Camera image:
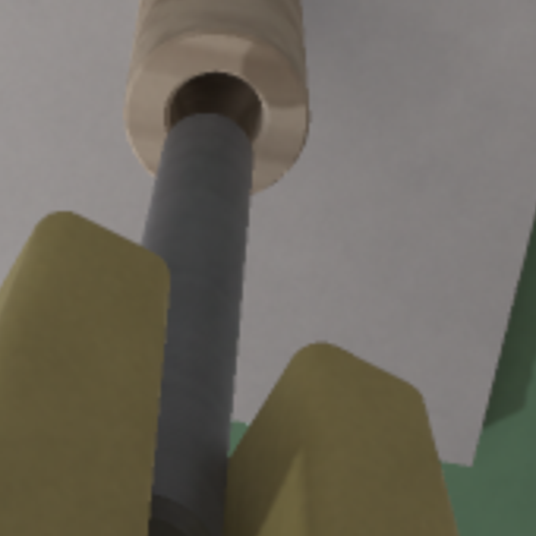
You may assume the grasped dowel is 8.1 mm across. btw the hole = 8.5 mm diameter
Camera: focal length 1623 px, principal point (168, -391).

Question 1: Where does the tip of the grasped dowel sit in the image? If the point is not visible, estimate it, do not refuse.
(208, 154)

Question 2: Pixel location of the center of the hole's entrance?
(216, 117)

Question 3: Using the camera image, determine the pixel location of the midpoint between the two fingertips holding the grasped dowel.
(157, 442)

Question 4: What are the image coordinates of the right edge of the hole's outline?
(263, 120)

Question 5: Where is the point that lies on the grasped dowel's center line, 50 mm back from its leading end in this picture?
(154, 502)

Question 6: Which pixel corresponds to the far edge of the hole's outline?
(214, 161)

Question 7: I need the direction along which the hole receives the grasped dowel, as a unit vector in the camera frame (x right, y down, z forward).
[0.05, -0.19, 0.98]

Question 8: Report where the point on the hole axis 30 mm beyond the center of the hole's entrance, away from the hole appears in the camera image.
(208, 324)

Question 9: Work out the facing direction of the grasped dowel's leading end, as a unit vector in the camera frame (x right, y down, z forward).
[0.09, -0.06, 0.99]

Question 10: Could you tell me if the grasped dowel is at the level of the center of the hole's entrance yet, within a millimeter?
No

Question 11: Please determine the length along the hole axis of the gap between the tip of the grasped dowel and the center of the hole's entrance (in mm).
4.5 mm

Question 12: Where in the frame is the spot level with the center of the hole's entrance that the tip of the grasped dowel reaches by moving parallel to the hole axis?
(209, 128)

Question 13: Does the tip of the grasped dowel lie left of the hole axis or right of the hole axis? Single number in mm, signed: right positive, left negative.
-0.6

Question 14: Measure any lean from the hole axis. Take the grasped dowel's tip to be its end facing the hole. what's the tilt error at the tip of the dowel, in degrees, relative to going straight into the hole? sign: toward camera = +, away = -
-7°

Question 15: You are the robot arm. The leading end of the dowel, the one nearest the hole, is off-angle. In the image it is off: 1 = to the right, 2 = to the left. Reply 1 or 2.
1

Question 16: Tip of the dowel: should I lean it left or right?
Left.

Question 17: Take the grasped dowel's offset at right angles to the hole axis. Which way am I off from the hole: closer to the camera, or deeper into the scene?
Deeper into the scene.

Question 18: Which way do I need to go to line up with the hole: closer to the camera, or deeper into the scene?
Closer to the camera.

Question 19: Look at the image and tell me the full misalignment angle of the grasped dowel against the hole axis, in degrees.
8 degrees
